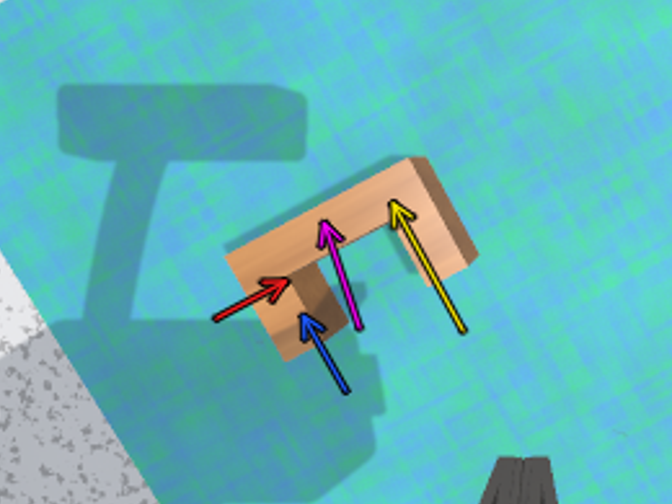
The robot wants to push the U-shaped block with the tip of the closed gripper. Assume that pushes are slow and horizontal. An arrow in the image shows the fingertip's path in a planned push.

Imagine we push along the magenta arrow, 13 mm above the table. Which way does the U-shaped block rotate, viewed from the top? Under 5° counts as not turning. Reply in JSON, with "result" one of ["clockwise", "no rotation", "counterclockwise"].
{"result": "clockwise"}
